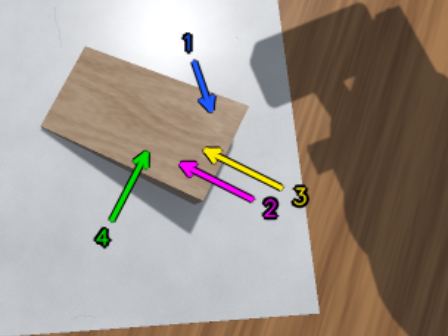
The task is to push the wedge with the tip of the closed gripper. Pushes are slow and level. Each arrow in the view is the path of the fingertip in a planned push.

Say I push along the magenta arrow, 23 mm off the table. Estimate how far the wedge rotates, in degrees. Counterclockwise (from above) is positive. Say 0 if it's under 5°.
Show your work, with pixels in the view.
The push goes from (251, 199) to (182, 164).
In the view, it goes mostly left.
The center of mass is at (160, 130). Projected to the push's height, it's at (162, 123).
The push's line passes below the center of mass.
Pushing left, below the center of mass, turns it clockwise.
Answer: -15
